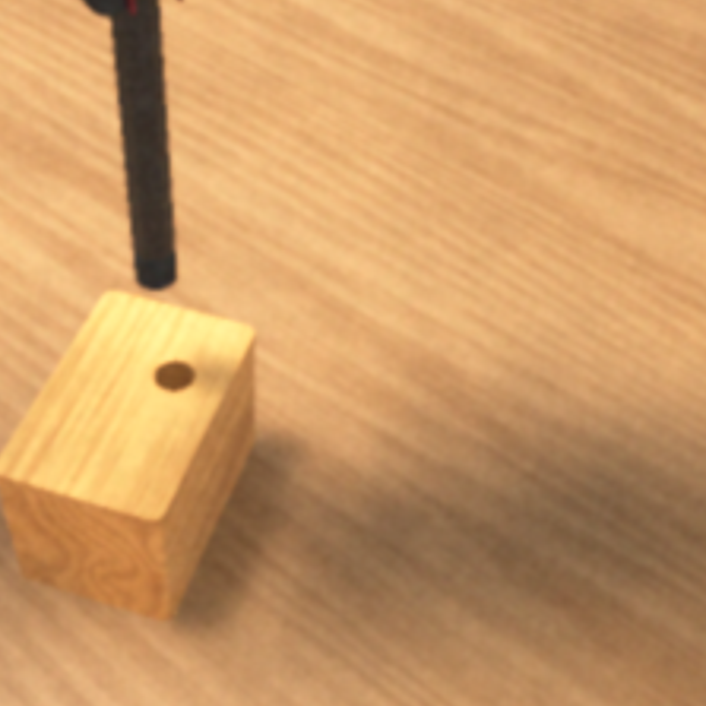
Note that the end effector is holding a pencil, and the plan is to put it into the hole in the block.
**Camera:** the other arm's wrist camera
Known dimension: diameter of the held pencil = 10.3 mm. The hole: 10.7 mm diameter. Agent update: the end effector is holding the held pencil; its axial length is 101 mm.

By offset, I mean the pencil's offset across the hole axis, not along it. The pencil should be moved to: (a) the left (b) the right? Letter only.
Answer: b

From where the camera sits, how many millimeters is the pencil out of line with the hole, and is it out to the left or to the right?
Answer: 2.4 mm, to the left

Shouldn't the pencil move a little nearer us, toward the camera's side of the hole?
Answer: Yes

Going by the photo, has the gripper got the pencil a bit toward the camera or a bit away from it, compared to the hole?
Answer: A bit away from the camera, 5.5 mm.

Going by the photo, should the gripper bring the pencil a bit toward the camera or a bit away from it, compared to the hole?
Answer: A bit toward the camera, 5.5 mm.

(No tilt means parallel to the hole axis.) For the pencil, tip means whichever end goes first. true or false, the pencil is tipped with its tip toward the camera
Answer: true

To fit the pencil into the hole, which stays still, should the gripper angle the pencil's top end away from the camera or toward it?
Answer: Angle the top end 3 degrees toward the camera.

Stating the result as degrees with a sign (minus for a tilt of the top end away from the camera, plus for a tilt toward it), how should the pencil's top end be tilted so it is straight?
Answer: +3°
